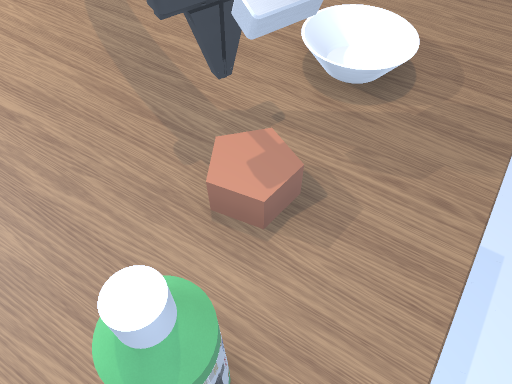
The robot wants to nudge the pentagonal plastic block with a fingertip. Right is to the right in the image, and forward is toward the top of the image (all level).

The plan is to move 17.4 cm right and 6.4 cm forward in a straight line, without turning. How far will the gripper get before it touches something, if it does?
All the way
